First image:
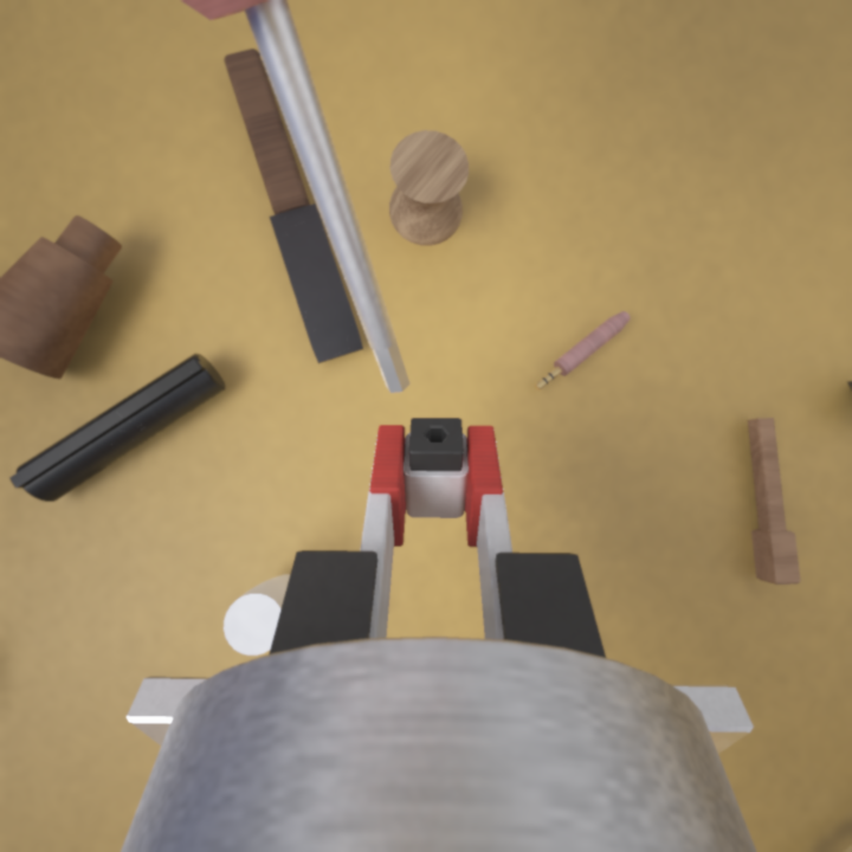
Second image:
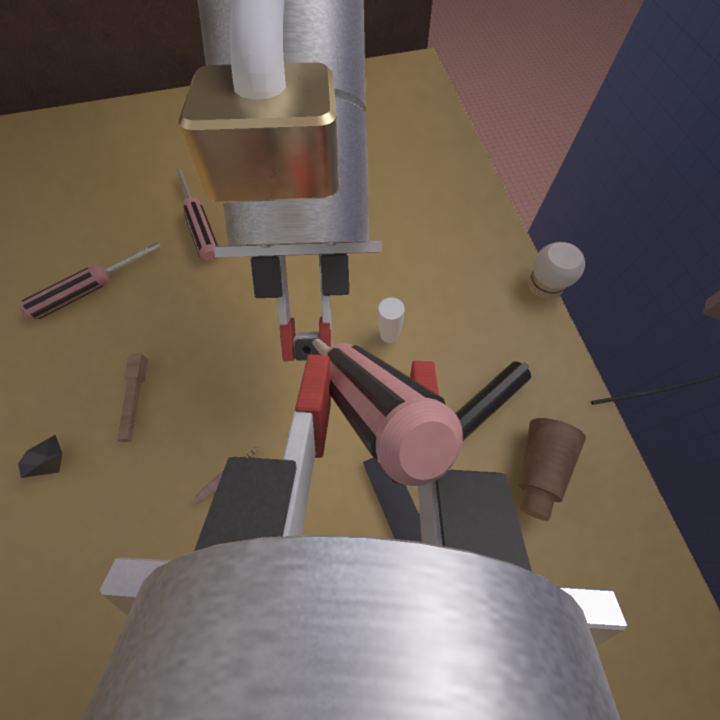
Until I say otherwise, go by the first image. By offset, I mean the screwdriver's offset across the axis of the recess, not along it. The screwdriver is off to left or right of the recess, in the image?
Left

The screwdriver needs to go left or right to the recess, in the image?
Right

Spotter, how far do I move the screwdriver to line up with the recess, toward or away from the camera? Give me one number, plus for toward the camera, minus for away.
-7 mm

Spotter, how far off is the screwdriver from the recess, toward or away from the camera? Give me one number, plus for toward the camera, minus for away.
+7 mm

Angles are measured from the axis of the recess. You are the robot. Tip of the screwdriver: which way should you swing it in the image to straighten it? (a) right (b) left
b
